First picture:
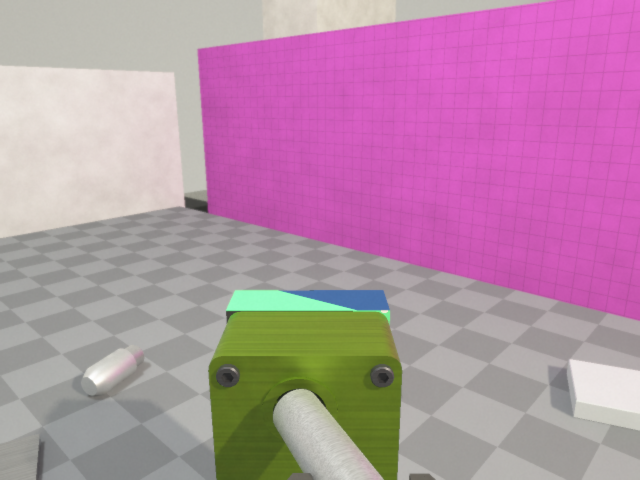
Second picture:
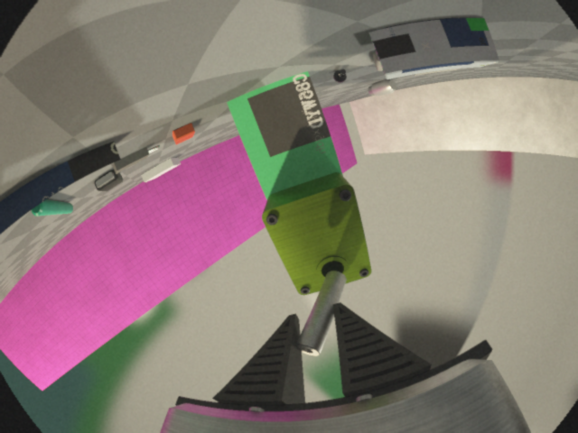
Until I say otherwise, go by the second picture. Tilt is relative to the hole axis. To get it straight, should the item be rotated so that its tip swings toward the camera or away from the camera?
Away from the camera

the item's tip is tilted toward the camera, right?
yes

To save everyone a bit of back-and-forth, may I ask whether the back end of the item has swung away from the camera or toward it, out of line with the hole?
Away

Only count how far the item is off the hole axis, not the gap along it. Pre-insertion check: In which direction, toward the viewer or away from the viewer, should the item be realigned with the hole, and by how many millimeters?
Toward the viewer, 3.4 mm

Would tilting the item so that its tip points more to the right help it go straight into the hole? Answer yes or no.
no

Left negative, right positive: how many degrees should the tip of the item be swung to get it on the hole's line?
-25°

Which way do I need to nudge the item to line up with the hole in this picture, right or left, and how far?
Left, 0.9 mm

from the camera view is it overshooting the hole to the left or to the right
to the right
